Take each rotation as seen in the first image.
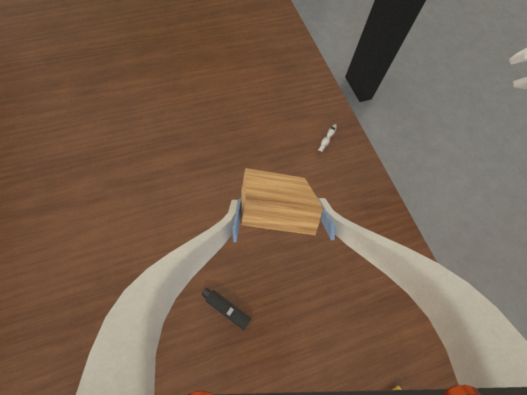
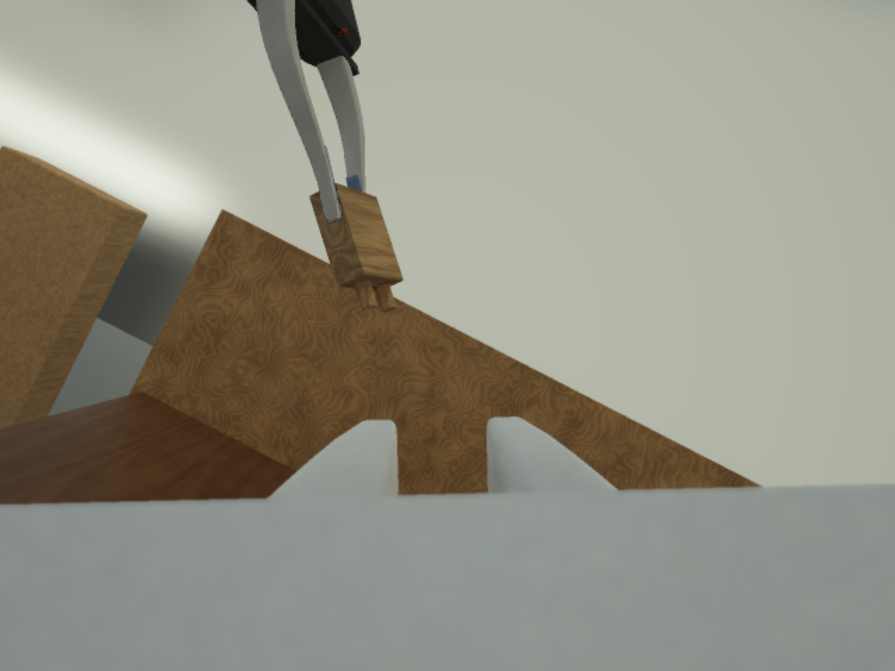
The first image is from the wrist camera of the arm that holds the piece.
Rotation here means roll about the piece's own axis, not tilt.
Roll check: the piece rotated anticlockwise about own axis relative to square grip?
No
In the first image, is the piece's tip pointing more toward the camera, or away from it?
Away
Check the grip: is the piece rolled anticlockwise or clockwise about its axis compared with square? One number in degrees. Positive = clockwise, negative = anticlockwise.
+12
